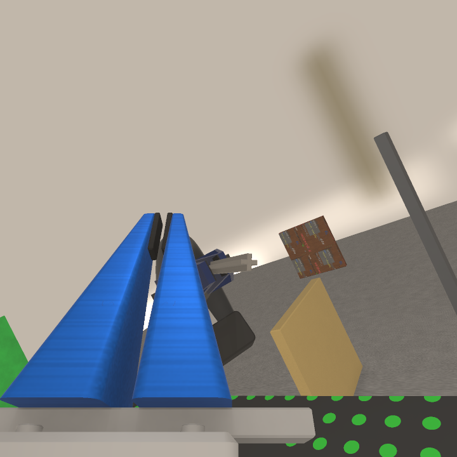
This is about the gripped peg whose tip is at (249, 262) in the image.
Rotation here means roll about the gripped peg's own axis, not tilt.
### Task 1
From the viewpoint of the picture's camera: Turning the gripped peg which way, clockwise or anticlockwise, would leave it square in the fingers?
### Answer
Anticlockwise
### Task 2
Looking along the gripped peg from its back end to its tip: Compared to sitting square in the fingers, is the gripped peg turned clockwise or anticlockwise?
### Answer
Anticlockwise
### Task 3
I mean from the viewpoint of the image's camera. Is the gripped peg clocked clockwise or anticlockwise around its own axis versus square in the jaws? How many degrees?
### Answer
Clockwise, 30.4 degrees
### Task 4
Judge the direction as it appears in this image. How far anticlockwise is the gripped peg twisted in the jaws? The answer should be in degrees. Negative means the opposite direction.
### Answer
-30.4
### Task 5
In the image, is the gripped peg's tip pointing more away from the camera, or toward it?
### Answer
Toward
